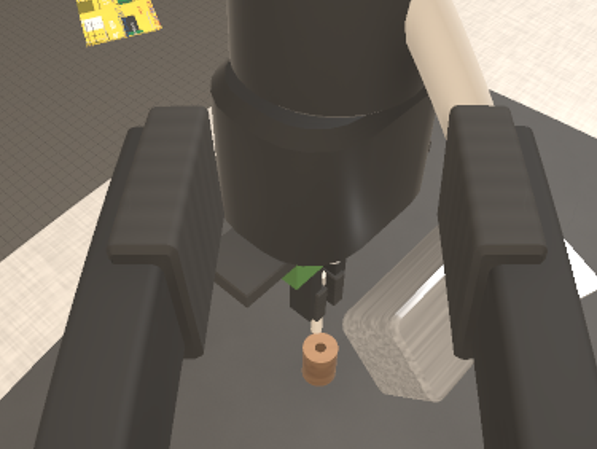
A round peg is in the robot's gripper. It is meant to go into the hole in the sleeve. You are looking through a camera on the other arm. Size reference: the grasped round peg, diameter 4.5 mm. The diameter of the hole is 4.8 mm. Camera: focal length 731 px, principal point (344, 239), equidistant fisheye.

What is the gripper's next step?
Shift the round peg 0.22 cm right and 0.26 cm farther from the camera. Then push it straight in.

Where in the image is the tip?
(316, 329)

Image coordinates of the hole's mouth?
(320, 347)

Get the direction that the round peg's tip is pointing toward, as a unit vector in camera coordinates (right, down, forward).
[-0.06, 0.64, 0.77]

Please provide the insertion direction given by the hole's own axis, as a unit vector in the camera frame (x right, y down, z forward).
[-0.06, 0.64, 0.77]

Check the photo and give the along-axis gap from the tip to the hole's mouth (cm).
1.83 cm

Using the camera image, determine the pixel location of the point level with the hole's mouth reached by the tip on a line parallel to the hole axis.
(314, 352)

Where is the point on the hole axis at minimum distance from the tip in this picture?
(322, 324)
